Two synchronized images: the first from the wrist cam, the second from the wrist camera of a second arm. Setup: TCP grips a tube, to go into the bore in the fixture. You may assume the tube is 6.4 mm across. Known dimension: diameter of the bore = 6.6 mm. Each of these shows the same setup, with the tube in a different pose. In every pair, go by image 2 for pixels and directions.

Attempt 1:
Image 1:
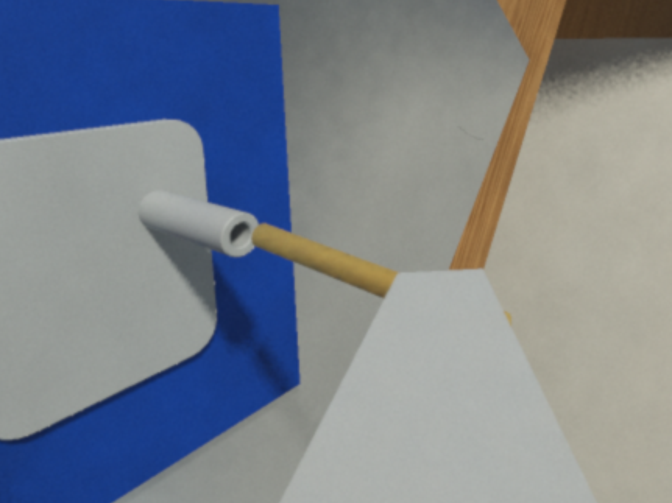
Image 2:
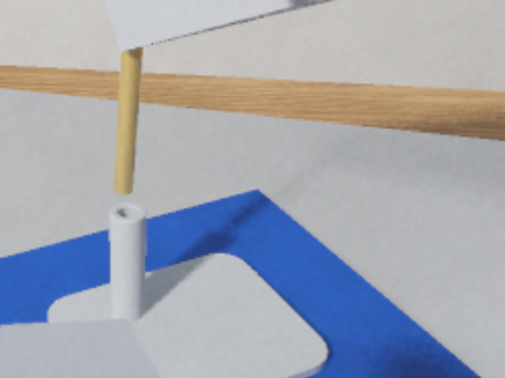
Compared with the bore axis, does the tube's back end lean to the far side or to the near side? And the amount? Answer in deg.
Far side, 2°
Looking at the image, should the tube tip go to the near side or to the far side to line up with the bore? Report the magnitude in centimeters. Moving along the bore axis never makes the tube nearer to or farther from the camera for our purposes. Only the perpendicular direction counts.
Far side, 0.09 cm
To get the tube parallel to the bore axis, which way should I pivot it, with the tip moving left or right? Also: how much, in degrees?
Right, 3°
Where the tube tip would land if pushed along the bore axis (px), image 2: (123, 212)

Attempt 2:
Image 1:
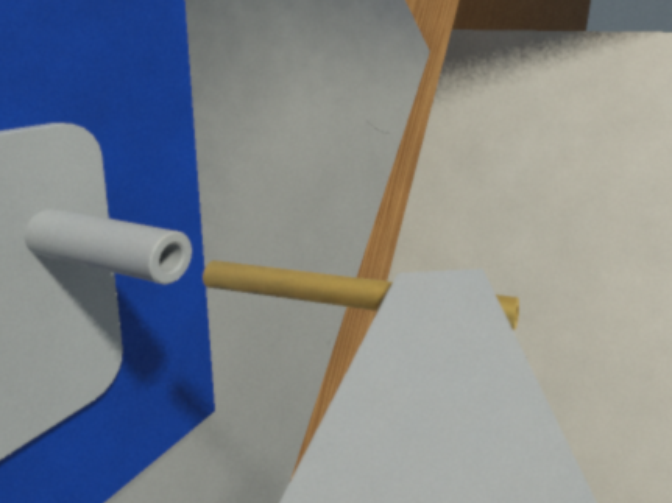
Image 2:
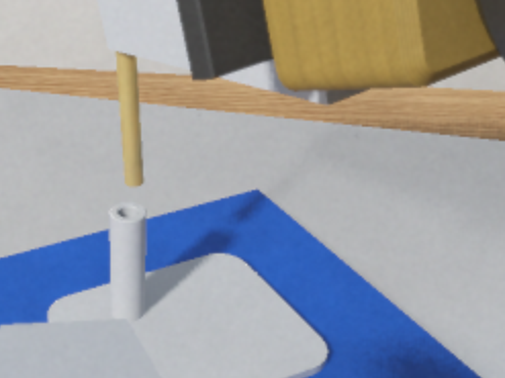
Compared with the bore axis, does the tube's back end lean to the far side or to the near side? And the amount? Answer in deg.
Far side, 4°
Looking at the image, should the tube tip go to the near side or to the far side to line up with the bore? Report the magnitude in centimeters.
Near side, 0.50 cm
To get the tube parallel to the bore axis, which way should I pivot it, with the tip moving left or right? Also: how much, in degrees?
Left, 4°
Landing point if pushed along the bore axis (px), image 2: (134, 203)
